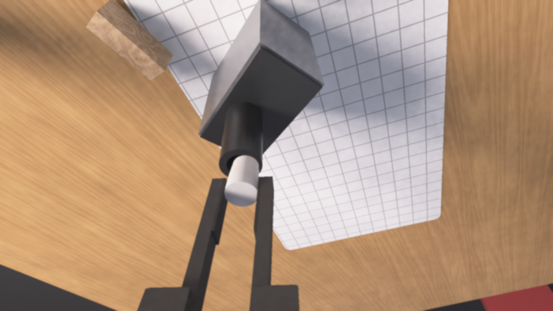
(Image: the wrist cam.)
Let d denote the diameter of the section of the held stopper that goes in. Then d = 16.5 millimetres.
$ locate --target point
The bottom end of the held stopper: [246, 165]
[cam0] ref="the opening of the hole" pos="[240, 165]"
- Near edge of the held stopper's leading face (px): [246, 155]
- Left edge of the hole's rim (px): [226, 164]
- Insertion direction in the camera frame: [-0.03, -0.68, 0.73]
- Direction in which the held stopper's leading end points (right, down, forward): [0.02, -0.60, 0.80]
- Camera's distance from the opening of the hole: 18.4 cm
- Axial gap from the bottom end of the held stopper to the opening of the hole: 0.0078 m
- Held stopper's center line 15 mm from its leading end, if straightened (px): [244, 185]
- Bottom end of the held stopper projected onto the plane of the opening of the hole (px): [246, 156]

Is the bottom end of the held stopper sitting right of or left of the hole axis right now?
Right

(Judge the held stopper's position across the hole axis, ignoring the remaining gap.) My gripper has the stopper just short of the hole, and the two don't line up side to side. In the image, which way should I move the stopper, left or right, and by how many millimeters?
Left, 3.0 mm

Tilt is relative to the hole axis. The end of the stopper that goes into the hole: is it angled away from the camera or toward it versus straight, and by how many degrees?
Away from the camera, 6°

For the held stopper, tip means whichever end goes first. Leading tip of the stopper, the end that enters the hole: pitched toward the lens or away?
Away

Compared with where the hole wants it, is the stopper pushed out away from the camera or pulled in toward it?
Pulled in

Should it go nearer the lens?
No
